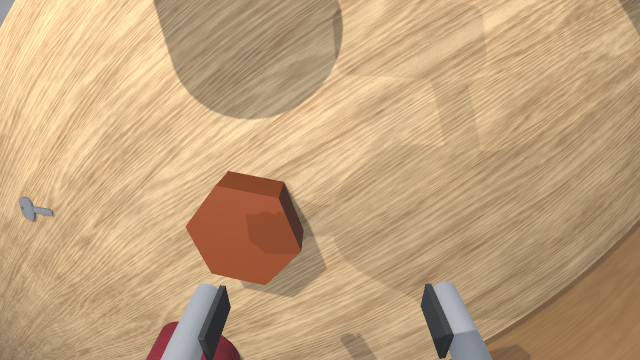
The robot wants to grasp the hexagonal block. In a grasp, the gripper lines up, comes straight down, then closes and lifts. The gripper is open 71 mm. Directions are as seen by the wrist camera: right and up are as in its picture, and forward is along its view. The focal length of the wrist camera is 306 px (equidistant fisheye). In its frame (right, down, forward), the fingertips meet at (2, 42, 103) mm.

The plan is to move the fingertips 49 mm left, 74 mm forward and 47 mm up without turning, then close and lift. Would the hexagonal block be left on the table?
Yes

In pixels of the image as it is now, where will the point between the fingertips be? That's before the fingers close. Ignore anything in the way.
(239, 172)
